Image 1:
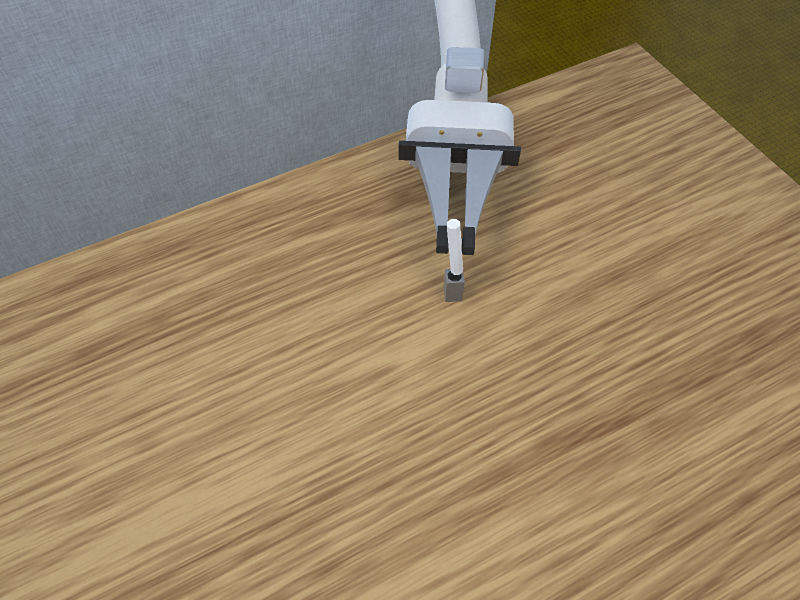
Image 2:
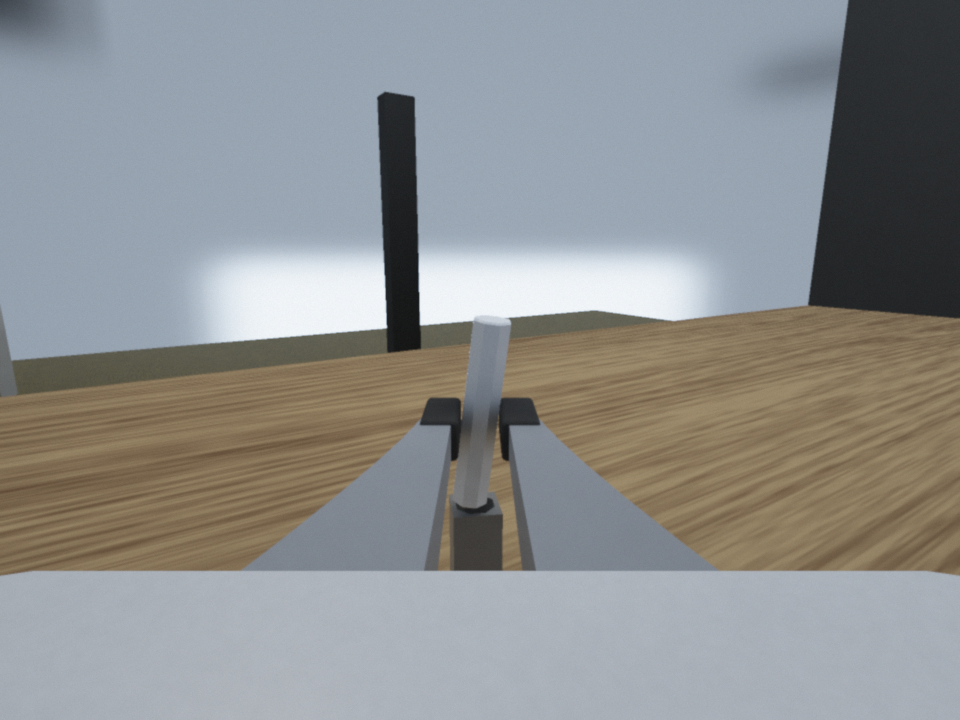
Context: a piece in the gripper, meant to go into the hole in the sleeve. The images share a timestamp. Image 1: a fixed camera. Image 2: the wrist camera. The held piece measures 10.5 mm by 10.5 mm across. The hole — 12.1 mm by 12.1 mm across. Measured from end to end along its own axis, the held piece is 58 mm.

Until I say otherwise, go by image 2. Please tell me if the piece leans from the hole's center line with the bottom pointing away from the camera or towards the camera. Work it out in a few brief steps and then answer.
If it were straight, the piece would be seen about 63° from end-on
It's seen about 59° from end-on
Its upper end leans 63 - 59 = 4° towards the camera, so its bottom points away from the camera
=> away

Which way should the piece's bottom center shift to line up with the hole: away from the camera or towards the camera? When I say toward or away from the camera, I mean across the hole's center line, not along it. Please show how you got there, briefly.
Image 2: bottom at (469, 499), hole at (474, 504)
Image 1: bottom at (457, 270), hole at (454, 275)
Let g be the gap along the axis, d the offset away from image 2's camera, and s the offset to the right in image 2
s ≈ -1.7 mm
In image 2 it looks 1.3 mm out along the axis: 0.89 g + 0.47 d = 1.3
In image 1 it looks 4.5 mm out along the axis: 0.59 g - 0.81 d - 0.06 s = 4.5
Solving: g = 3.1 mm, d = -3.2 mm
=> away

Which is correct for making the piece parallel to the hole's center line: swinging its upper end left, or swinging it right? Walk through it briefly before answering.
Bottom at (469, 499)
50 mm back along its center line: (489, 345)
If it were straight, that would be at (468, 341)
The difference has a component of 20.4 px right
At about 3.47 px/mm, that's 20.4 / 3.47 = 5.9 mm
Its upper end leans asin(5.9 / 50) = 7° that way, so its bottom points left
=> left
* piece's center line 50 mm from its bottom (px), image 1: (453, 230)
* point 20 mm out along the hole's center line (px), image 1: (456, 261)
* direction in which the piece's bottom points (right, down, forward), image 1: [0.11, 0.62, 0.78]
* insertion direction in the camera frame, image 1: [0.00, 0.56, 0.83]
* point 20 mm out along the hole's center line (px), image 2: (474, 444)
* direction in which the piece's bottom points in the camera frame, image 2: [-0.12, 0.95, 0.28]
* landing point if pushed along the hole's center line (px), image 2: (469, 508)
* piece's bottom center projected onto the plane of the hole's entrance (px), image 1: (456, 272)

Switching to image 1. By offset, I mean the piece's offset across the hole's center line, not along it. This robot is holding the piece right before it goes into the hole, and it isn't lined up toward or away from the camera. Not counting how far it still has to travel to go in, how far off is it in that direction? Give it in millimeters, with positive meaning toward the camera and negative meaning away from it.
-3.3 mm

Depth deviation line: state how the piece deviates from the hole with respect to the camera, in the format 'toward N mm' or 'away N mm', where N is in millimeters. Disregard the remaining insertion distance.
away 3.3 mm
